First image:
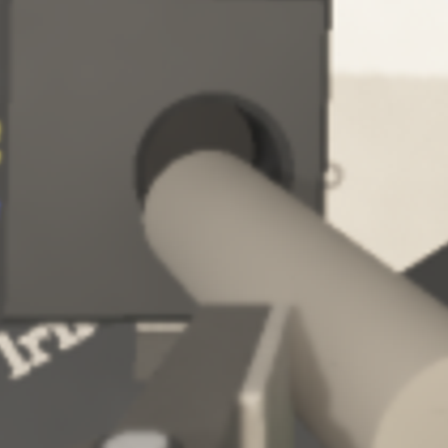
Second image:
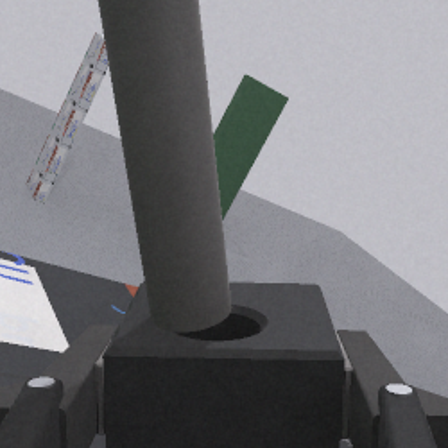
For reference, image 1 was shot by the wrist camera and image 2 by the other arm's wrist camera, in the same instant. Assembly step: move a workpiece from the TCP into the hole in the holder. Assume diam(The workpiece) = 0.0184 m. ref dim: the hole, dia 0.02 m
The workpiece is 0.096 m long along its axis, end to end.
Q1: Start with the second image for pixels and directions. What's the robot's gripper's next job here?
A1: Tilt the workpiece's back end 6.5° right and 8.8° farther from the camera, pivoting on its leading end. Shift the workpiece 0.58 cm right and 0.15 cm closer to the camera. Then guide it straight in.
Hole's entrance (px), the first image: (214, 171)
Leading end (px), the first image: (207, 214)
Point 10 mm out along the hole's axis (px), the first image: (221, 178)
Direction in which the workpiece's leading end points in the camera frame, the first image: [-0.40, -0.15, 0.90]
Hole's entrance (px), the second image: (216, 320)
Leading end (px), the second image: (191, 310)
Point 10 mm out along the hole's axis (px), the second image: (217, 278)
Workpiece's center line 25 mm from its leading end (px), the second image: (177, 207)
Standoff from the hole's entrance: 0.19 cm
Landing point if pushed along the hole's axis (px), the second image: (191, 318)
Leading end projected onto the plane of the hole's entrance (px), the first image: (206, 212)
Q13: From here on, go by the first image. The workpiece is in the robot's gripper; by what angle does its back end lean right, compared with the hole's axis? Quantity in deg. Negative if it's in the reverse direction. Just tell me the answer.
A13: 9.0
